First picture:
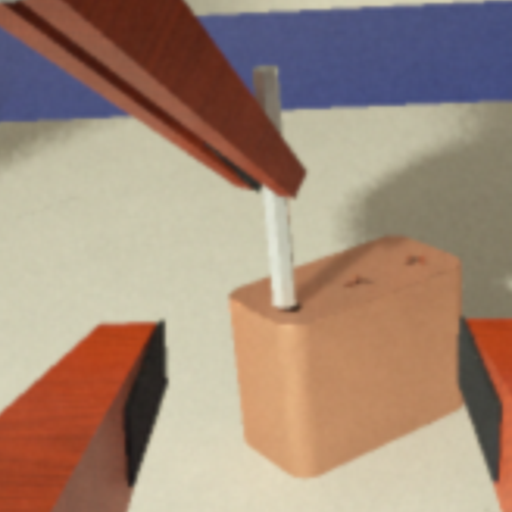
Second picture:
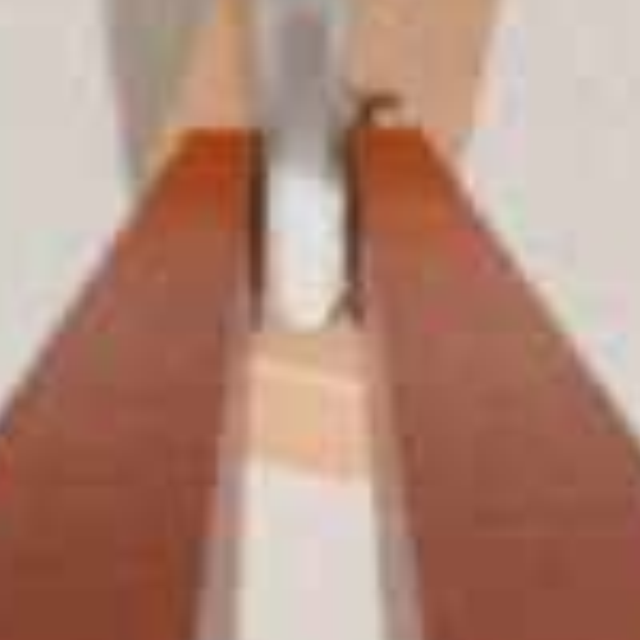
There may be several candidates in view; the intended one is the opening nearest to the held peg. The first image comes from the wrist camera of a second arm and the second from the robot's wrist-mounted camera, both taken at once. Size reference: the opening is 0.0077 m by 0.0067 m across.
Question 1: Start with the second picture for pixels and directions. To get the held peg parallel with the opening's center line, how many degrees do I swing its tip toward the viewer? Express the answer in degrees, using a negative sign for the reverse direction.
0
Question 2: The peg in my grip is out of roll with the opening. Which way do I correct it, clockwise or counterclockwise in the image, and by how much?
Clockwise, by 16°.
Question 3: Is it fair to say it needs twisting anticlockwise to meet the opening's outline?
No
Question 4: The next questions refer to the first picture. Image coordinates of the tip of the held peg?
(285, 302)
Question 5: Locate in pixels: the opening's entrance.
(289, 307)
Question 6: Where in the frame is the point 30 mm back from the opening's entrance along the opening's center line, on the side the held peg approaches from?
(281, 213)
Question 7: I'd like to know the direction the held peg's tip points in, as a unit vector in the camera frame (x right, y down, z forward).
[0.06, 0.90, 0.43]
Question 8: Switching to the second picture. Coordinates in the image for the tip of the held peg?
(306, 299)
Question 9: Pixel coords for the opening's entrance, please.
(313, 297)
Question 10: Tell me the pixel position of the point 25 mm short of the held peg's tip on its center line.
(305, 218)
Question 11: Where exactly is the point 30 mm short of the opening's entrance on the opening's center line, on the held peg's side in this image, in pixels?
(313, 197)
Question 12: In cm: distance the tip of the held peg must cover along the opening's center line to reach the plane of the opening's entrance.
0.2 cm
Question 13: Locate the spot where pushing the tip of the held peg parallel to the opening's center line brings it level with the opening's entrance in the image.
(306, 304)
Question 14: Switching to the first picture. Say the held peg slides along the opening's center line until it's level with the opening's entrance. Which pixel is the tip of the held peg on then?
(285, 307)
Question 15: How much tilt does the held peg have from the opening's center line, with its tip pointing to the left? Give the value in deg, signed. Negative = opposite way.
0
